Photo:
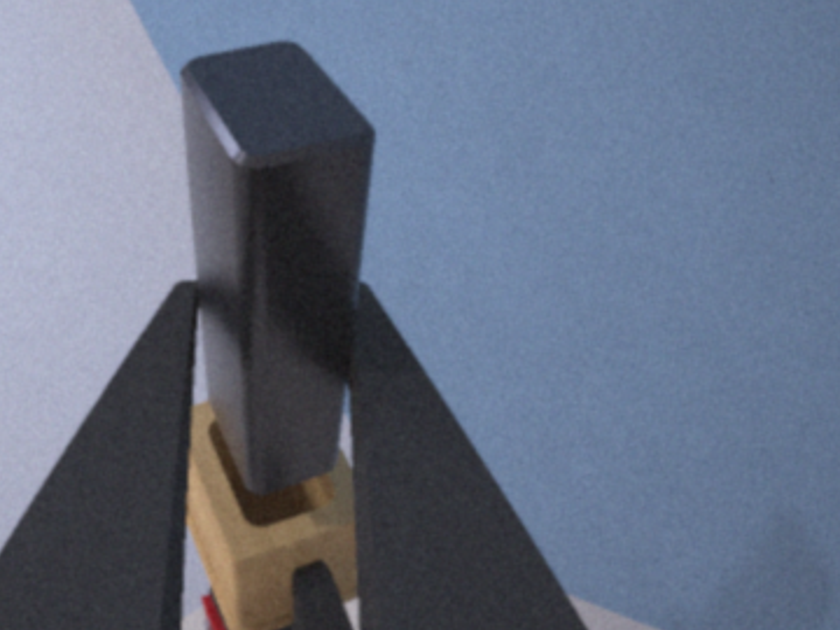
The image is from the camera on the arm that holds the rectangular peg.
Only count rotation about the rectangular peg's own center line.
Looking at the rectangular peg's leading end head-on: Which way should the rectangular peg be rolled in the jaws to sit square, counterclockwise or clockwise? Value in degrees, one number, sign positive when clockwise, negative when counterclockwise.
-22
